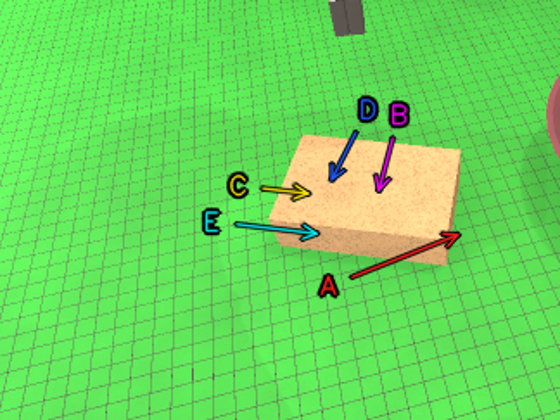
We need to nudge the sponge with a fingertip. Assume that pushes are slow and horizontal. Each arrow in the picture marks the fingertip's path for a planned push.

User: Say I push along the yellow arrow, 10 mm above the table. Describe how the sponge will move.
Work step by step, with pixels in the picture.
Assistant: The push goes from [262, 188] to [307, 193].
In the picture, it goes mostly right.
The center of mass is at [371, 197].
The push's line passes through the center of mass.
Pushing right, through the center of mass, slides it with almost no turn.
Answer: It slides along with almost no turn.
